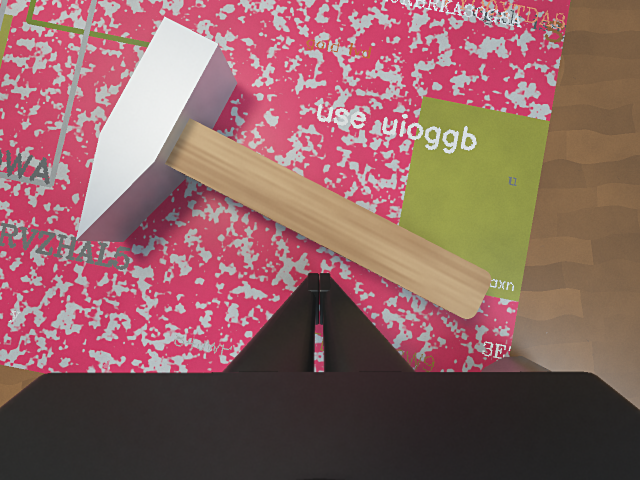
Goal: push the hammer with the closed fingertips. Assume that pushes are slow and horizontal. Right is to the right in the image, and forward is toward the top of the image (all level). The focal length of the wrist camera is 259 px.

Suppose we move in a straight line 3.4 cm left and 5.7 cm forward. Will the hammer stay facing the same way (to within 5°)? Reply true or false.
false

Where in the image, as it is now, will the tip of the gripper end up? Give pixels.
[262, 191]

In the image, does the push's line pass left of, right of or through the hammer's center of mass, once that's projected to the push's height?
Right of it
